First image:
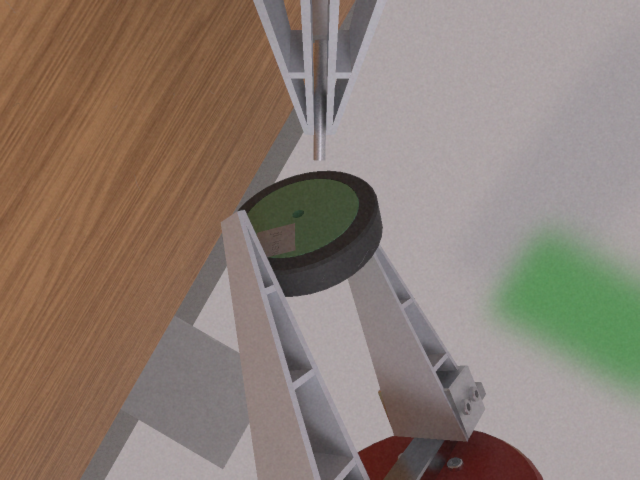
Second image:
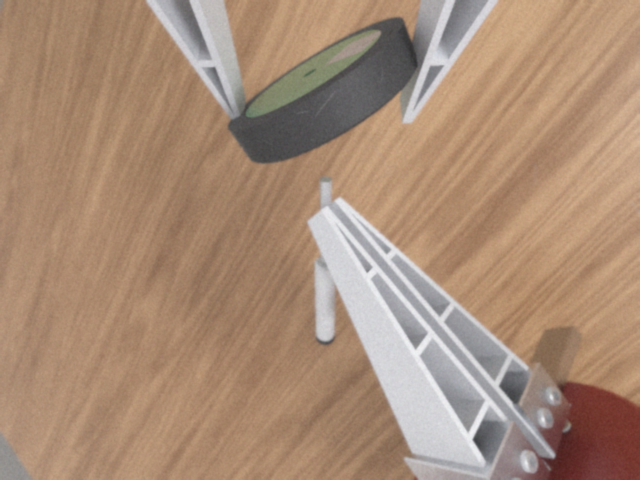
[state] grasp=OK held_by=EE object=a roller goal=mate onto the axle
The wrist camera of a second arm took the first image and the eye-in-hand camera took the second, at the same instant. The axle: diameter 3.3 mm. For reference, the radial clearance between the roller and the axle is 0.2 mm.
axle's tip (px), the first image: (319, 160)
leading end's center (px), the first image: (298, 213)
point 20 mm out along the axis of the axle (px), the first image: (318, 229)
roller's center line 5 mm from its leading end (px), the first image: (302, 226)
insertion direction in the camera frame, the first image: [0.01, -0.96, -0.29]
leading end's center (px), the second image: (328, 108)
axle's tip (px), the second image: (325, 179)
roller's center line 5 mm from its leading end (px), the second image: (318, 90)
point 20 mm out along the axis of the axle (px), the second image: (325, 104)
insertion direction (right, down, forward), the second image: [0.01, 0.78, 0.63]
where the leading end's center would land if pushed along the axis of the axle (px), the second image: (327, 166)
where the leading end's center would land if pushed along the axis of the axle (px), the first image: (297, 158)
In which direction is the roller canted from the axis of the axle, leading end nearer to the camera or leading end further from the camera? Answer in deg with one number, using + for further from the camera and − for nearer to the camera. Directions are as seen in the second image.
-2.8
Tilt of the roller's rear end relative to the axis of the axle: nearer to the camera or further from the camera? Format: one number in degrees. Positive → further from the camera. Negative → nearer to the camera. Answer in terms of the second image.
2.8
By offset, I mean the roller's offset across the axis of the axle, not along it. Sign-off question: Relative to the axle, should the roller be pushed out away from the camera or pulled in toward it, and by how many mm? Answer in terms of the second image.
In toward the camera, 8 mm
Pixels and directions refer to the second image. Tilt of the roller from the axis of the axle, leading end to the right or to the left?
right
